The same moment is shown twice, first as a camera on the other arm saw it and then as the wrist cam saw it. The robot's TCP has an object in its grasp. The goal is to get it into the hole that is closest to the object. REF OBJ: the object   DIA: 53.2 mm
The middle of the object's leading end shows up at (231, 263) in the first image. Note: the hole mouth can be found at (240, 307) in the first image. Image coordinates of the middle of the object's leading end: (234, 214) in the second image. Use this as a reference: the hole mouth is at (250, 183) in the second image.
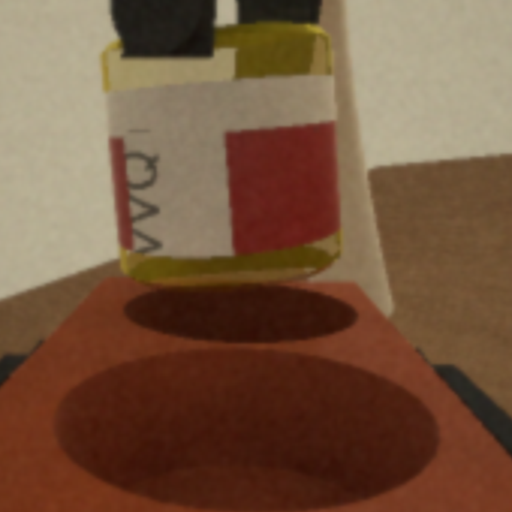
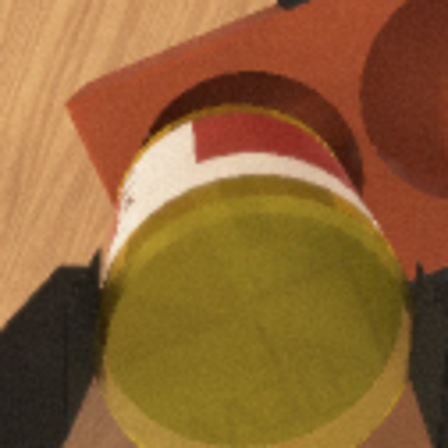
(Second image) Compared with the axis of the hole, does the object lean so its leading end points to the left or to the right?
Left
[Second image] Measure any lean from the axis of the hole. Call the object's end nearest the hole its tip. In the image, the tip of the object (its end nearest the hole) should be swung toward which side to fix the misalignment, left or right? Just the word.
right
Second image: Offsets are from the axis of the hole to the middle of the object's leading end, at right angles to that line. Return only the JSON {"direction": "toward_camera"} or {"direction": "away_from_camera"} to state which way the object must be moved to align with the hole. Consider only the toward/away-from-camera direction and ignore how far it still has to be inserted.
{"direction": "toward_camera"}
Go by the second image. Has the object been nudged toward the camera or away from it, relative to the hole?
Away from it
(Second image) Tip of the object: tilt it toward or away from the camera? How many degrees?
Away, 4°
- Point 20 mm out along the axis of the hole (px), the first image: (242, 223)
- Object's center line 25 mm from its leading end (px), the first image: (224, 160)
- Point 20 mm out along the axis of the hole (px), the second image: (251, 213)
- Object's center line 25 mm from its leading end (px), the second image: (244, 267)
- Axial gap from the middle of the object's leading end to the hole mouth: 0.0097 m
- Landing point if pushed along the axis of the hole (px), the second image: (234, 199)
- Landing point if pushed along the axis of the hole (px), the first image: (230, 302)
